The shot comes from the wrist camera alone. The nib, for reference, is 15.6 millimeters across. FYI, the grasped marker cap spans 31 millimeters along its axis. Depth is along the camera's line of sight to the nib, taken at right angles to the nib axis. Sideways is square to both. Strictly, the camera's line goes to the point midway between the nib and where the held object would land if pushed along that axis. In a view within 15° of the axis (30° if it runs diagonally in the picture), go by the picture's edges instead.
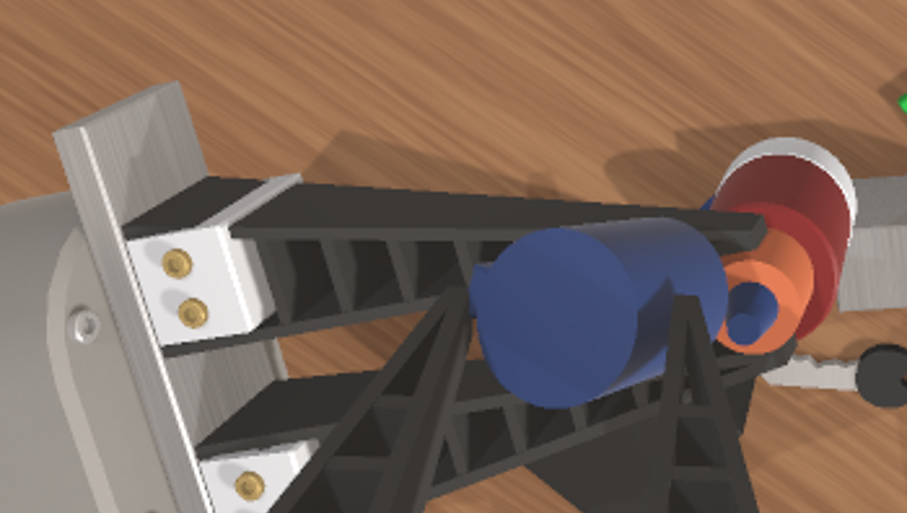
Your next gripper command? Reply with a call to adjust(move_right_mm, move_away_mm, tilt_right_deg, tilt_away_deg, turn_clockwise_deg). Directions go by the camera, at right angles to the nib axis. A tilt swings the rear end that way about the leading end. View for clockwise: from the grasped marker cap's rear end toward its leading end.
adjust(12.6, 2.3, 16, 13, 0)

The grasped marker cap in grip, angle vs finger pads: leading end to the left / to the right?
right
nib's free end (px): (743,329)
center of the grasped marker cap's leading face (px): (658,293)
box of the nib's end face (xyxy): [726, 313, 760, 345]
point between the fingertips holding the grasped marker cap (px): (573,313)
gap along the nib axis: 0.0047 m
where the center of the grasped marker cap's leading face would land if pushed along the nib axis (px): (665,278)
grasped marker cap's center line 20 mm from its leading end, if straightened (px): (623,360)
